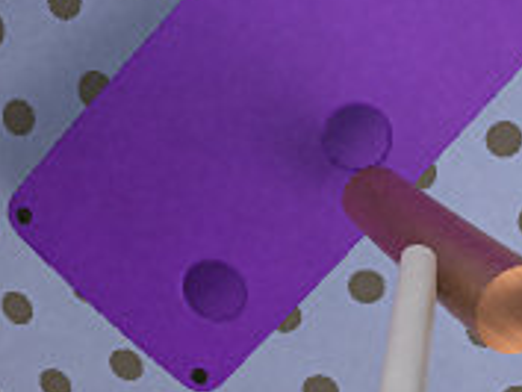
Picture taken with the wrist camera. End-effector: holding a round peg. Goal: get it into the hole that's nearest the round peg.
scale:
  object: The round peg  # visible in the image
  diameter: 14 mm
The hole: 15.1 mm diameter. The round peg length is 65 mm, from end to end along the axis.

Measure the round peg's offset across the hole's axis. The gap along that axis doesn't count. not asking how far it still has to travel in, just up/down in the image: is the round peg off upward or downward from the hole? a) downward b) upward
a

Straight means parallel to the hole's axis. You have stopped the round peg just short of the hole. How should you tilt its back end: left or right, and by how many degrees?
Left, 18°

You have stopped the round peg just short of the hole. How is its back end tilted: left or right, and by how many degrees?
Right, 18°

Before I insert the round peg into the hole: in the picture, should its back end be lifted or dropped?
Lifted

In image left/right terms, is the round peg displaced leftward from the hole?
No
